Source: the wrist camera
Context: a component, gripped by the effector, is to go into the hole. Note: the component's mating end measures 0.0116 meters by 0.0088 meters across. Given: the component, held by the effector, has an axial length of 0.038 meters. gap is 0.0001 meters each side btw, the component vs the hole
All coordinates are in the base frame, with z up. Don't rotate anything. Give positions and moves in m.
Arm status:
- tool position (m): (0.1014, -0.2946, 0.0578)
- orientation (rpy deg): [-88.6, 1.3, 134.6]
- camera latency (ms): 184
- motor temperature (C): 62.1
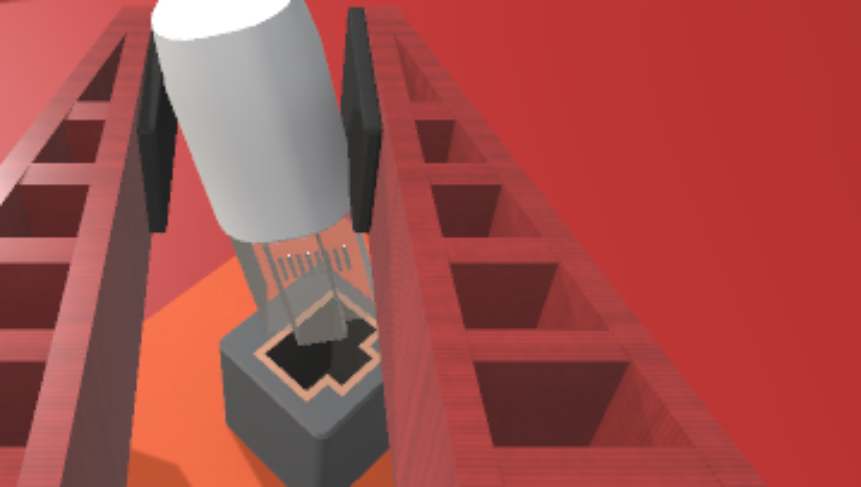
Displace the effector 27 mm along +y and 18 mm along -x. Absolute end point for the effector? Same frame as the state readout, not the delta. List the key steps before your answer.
Now at (0.1014, -0.2946, 0.0578)
Move by (-0.0180, 0.0270, 0.0000)
x: 0.1014 - 0.0180 = 0.0834
y: -0.2946 + 0.0270 = -0.2676
z: 0.0578 + 0.0000 = 0.0578
Answer: (0.0834, -0.2676, 0.0578)
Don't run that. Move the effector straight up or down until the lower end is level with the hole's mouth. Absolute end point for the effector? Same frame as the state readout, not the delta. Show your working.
Now at (0.1014, -0.2946, 0.0578)
Move by (0.0000, 0.0000, -0.0120)
x: 0.1014 + 0.0000 = 0.1014
y: -0.2946 + 0.0000 = -0.2946
z: 0.0578 - 0.0120 = 0.0458
Answer: (0.1014, -0.2946, 0.0458)
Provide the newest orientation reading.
[-88.6, 1.3, 134.6]
